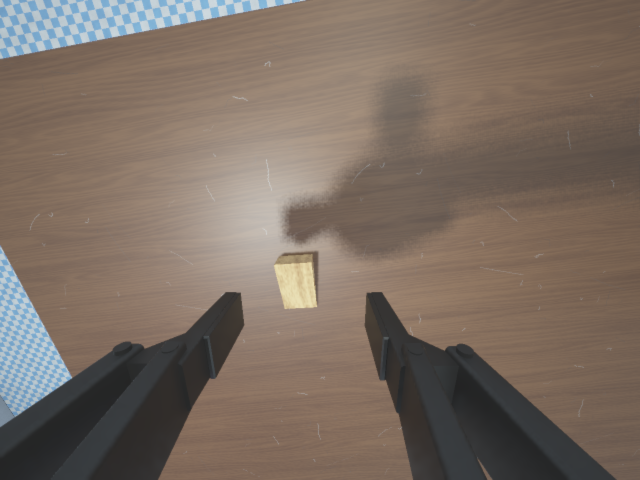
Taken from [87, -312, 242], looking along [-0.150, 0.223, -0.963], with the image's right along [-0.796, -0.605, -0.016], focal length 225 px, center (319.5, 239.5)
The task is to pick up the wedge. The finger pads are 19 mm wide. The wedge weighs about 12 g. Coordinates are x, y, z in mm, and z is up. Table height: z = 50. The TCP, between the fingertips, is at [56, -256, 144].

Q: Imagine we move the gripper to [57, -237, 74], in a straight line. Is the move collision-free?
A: Yes.

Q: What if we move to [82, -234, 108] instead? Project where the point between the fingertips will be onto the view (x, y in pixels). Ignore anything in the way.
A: [257, 280]

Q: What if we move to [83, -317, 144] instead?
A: [337, 174]

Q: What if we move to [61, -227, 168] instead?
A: [248, 385]
